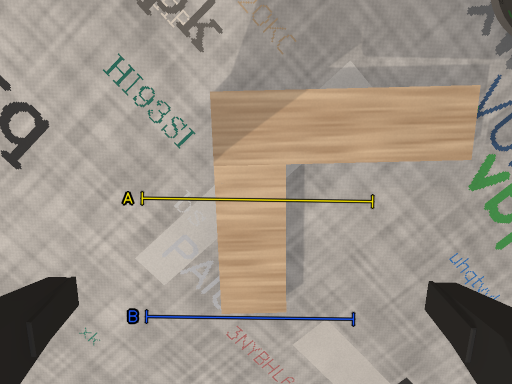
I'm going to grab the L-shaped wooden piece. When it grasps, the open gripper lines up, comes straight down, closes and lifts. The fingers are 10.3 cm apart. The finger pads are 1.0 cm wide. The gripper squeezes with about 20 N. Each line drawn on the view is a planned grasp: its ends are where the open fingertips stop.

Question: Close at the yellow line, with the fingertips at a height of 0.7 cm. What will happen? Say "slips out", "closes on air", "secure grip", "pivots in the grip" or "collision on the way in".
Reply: secure grip
